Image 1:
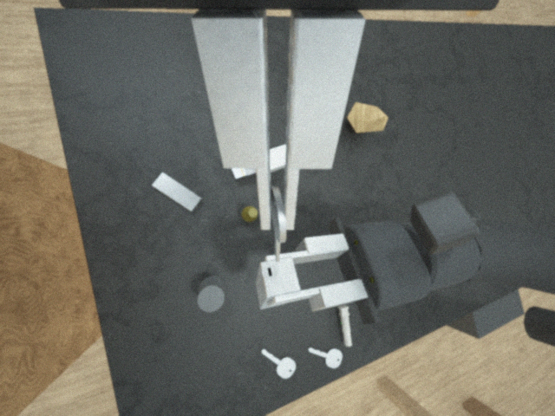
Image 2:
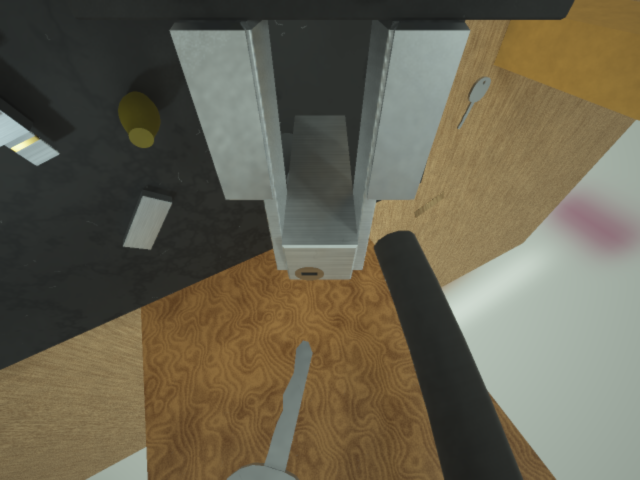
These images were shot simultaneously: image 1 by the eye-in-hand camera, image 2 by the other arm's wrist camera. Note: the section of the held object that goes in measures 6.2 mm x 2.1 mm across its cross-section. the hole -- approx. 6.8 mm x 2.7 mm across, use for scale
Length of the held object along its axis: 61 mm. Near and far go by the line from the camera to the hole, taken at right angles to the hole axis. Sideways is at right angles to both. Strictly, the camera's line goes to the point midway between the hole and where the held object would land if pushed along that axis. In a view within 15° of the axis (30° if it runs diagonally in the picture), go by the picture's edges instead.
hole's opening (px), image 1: (269, 271)
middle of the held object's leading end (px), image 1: (277, 260)
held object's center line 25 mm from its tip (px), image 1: (277, 239)
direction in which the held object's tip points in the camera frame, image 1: [-0.01, 0.67, 0.74]
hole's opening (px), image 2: (309, 273)
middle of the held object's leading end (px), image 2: (305, 341)
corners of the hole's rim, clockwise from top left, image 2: (301, 272), (317, 272), (317, 275), (301, 275)
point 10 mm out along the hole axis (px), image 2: (308, 296)
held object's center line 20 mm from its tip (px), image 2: (289, 409)
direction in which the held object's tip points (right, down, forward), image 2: [0.23, -0.84, 0.50]
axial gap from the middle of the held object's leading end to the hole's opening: 27.3 mm
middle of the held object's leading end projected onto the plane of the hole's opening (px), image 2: (308, 270)
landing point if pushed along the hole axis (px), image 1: (272, 270)

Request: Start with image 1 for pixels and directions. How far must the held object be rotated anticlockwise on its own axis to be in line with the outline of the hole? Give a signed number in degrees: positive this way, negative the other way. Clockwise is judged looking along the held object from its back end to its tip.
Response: 2

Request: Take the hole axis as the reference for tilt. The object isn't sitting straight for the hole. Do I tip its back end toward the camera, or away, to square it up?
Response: Toward

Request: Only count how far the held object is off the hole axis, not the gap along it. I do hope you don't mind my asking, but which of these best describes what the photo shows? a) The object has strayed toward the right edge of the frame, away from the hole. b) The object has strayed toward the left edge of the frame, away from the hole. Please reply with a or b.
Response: a

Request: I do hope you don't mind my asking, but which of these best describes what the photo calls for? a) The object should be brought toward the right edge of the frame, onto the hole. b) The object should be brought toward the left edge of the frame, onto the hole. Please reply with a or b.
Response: b

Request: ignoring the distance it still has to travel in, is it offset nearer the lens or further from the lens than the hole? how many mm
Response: further from the lens, 1.8 mm

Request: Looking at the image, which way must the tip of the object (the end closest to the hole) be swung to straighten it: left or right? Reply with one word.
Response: left

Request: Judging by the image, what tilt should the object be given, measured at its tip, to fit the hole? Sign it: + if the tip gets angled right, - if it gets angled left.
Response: -10°
